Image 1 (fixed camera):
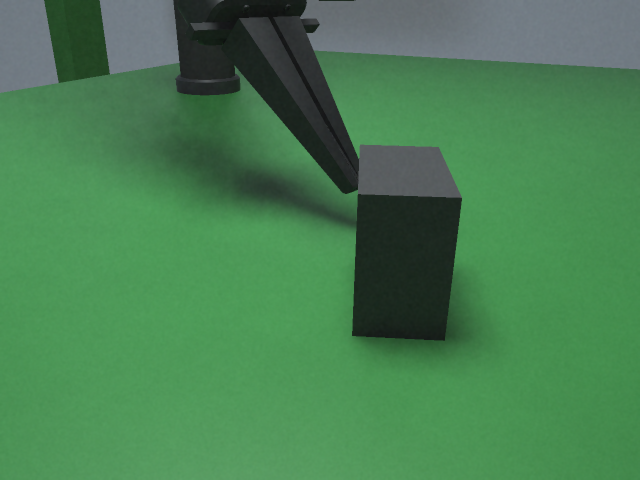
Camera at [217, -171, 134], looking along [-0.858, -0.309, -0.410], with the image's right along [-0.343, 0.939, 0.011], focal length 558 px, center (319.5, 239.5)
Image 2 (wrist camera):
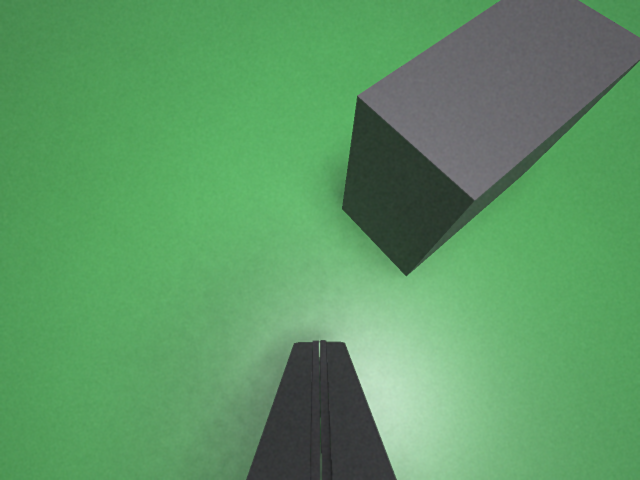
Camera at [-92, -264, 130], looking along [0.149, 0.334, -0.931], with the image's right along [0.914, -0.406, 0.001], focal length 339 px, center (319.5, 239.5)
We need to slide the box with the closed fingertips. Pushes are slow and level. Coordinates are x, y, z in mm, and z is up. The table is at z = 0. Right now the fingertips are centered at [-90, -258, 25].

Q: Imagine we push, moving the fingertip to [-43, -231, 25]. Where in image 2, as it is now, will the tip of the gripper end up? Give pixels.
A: [412, 217]

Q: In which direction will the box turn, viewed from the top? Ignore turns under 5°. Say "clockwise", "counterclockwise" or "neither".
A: neither
